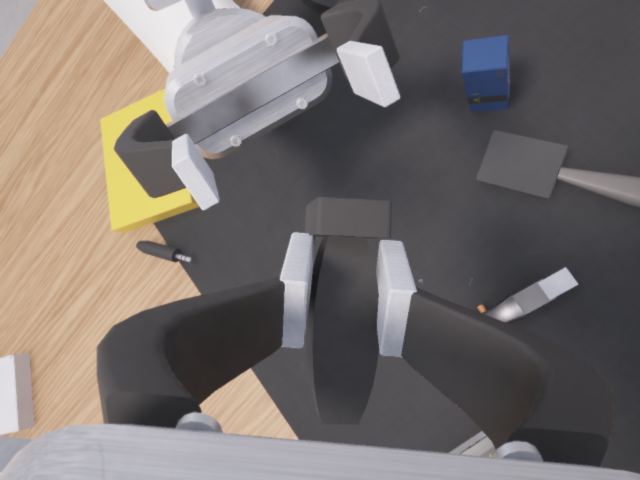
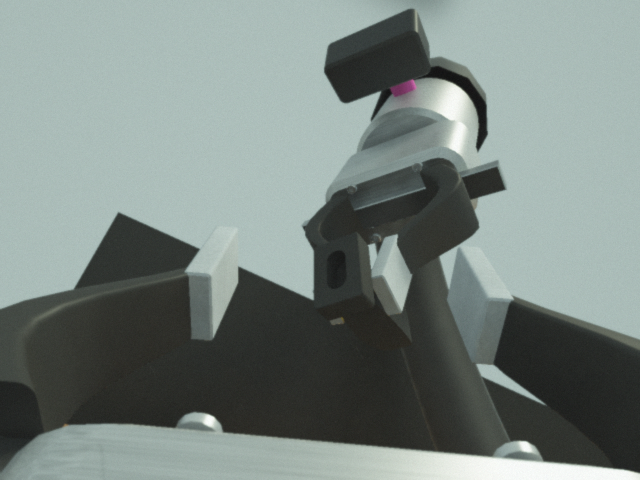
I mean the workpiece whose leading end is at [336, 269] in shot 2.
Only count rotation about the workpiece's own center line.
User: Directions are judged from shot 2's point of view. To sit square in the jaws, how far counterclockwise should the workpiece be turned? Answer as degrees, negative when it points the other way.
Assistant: -8
